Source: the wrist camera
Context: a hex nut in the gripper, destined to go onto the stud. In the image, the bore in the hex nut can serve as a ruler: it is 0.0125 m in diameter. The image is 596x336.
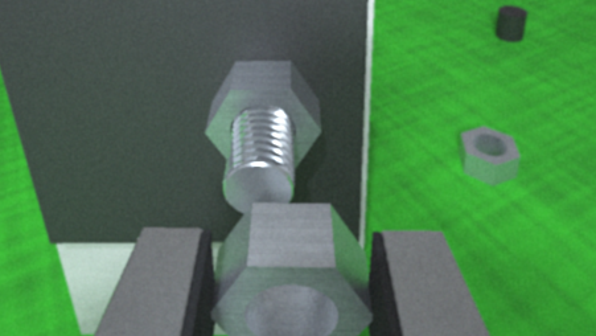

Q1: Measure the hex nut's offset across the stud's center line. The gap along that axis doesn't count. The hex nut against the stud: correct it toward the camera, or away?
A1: toward the camera
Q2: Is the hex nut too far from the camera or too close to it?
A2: Too far from the camera, by 3.4 mm.
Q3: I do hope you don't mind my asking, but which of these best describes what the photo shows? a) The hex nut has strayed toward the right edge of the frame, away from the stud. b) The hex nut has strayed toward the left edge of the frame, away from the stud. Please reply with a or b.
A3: a
